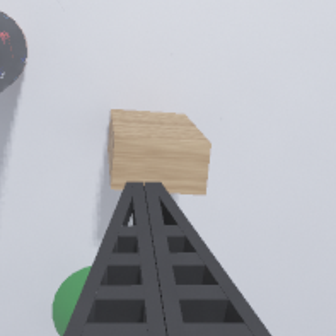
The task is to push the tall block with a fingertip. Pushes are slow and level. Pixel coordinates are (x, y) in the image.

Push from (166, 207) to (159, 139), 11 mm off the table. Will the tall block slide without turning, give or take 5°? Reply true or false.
false
